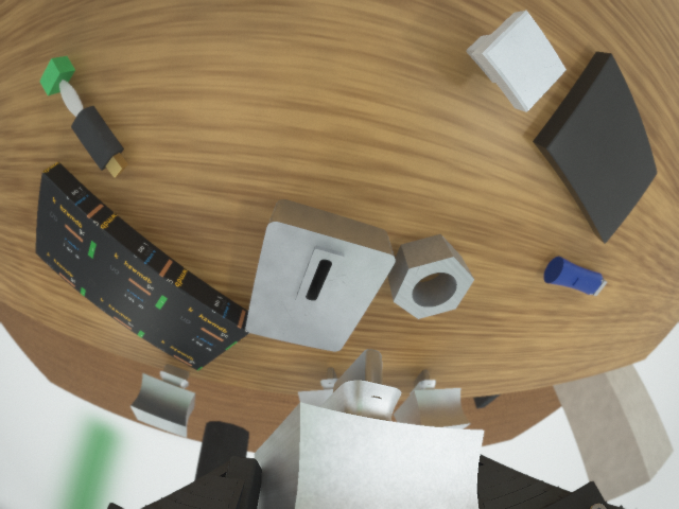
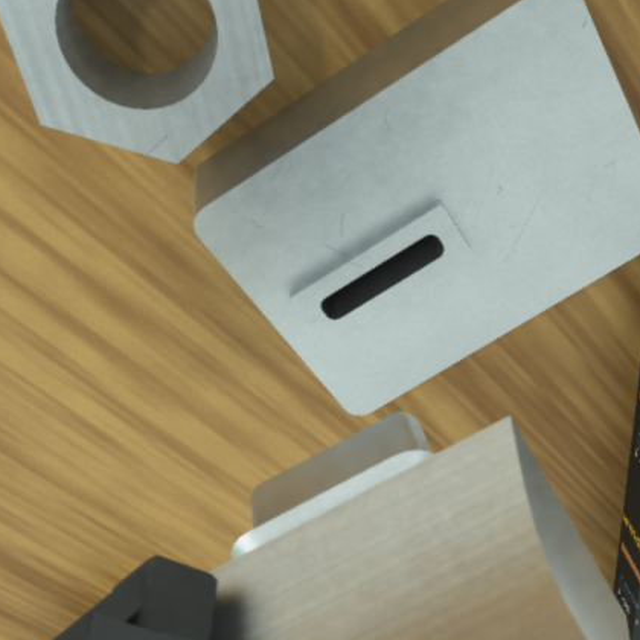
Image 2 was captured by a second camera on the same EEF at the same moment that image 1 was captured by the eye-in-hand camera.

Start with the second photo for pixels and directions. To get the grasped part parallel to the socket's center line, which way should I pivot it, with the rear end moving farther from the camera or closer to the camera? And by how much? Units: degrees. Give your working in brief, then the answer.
If it were straight, the grasped part would be seen about 42° from end-on
It's seen about 47° from end-on
Its rear end leans 47 - 42 = 5° farther from the camera, so its tip points closer to the camera
So: closer, 5°
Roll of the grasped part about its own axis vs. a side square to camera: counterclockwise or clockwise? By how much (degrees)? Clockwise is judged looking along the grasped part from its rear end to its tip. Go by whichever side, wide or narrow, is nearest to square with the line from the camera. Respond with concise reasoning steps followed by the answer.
Across its tip, its midline runs from (257, 500) to (412, 418)
Square to the camera, that would run from (246, 483) to (419, 436)
So it's rolled about 18° counterclockwise
So: counterclockwise, 18°
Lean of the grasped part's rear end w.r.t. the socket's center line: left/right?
right
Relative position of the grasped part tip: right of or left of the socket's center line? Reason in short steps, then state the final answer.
Tip at (333, 459), socket at (382, 278)
Gap along the axis ≈ 51.3 mm
Pushed straight in, it lands at (297, 276)
Its miss has a component of 81.1 px left
Scale that way ≈ 5.35 px/mm
Offset = 81.1 / 5.35 = 15.2 mm
So: left
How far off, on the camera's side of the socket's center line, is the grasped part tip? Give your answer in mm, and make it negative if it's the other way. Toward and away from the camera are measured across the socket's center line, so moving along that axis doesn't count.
5.2
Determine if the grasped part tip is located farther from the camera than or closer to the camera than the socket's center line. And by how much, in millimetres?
closer, 5.2 mm
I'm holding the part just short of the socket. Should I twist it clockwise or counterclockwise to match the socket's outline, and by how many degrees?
Counterclockwise, 4 degrees.
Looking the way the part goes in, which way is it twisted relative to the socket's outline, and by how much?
Clockwise, 4°
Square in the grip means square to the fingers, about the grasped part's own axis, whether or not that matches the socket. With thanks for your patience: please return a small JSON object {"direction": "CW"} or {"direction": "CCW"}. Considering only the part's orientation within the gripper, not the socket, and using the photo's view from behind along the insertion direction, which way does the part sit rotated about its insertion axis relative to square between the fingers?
{"direction": "CW"}
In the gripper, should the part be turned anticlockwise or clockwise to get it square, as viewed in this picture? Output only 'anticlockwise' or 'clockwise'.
anticlockwise
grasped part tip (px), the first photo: (355, 370)
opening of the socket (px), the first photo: (318, 281)
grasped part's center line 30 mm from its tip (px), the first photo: (351, 465)
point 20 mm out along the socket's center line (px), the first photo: (316, 314)
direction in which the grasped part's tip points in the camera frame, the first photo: [0.07, -0.57, 0.82]
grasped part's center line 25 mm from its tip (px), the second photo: (373, 615)
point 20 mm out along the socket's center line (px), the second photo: (402, 335)
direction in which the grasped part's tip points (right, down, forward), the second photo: [-0.23, -0.60, 0.77]
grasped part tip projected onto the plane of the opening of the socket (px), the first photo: (348, 266)
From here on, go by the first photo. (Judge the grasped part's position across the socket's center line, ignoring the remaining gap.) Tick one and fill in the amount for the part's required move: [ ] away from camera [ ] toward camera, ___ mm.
Away from camera, 8.8 mm
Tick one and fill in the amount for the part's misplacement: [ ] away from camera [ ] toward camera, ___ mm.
Toward camera, 8.8 mm
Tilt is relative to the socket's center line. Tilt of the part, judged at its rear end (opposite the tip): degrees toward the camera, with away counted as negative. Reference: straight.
2°
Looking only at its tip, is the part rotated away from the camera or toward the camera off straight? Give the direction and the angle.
Away from the camera, 2°
